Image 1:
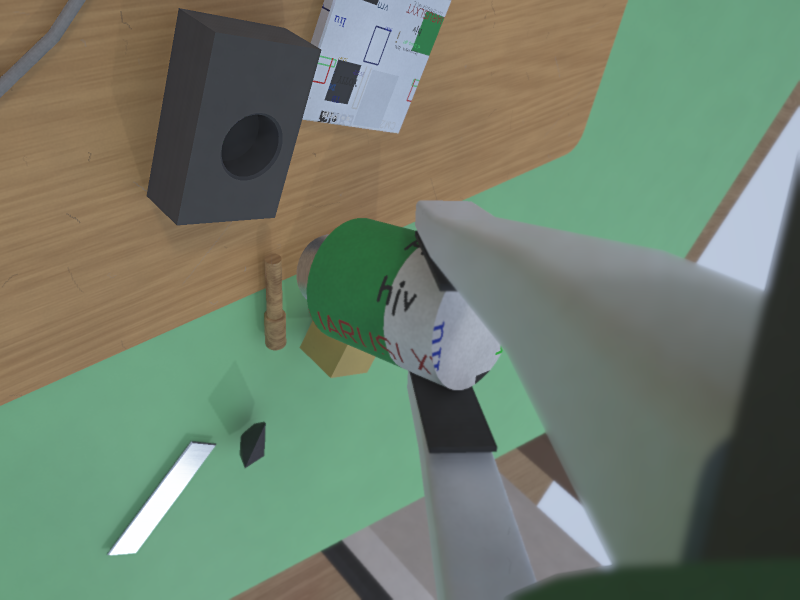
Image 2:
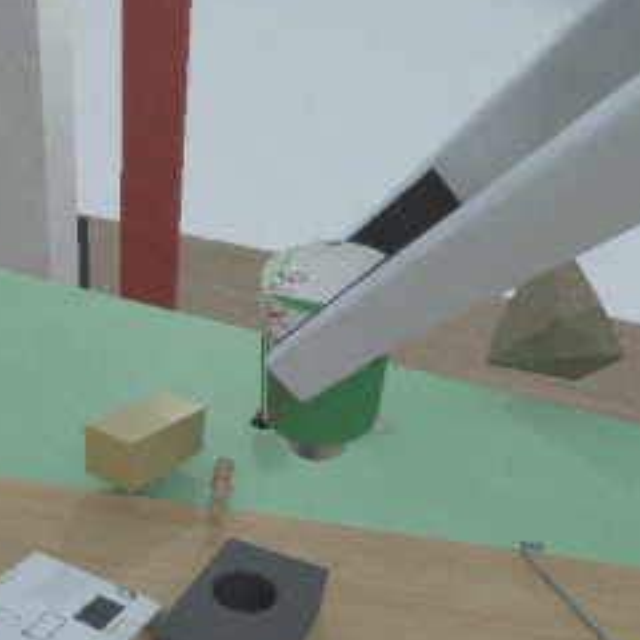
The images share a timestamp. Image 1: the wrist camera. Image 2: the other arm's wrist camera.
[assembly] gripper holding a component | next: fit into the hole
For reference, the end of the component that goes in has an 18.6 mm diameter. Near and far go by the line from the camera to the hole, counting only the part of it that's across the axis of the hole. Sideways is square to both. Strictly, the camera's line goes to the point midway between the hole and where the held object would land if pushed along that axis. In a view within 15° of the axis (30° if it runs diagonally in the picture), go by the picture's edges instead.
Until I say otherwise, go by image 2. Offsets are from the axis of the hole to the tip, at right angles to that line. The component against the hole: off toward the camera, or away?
away

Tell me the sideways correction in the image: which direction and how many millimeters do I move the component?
Left, 14.2 mm

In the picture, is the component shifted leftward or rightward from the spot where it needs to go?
It's shifted rightward.

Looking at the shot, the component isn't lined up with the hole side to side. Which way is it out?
Right

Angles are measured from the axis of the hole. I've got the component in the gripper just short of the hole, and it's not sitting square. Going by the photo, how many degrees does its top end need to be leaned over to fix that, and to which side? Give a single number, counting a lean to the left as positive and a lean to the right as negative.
-5°

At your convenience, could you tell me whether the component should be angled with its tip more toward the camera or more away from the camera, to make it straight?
Toward

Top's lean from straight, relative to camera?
18° toward the camera.
